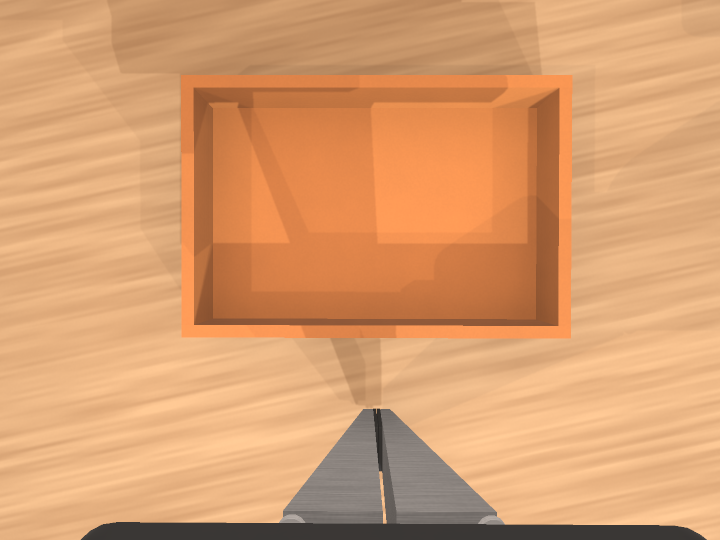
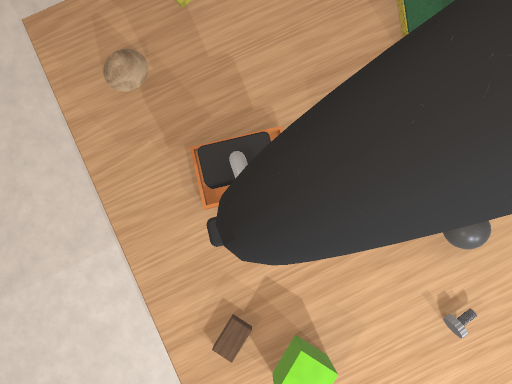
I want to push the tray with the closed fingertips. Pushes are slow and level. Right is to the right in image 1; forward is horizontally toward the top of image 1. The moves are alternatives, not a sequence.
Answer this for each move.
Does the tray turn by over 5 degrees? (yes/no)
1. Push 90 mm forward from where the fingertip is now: no
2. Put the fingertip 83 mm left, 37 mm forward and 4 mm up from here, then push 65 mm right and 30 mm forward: no
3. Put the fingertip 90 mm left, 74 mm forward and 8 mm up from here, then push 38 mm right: no
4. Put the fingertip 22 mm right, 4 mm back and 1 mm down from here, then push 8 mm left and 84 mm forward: yes
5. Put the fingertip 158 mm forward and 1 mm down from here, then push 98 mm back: no
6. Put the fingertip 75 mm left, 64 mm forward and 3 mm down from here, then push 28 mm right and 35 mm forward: yes
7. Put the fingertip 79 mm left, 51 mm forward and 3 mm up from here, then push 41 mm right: yes
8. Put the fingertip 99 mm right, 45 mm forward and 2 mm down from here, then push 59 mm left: yes
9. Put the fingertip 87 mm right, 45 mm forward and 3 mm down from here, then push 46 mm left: yes
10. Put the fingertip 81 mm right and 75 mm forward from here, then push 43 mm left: no
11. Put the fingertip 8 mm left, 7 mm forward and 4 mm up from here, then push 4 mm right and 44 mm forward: no
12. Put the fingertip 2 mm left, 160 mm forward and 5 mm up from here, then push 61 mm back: no
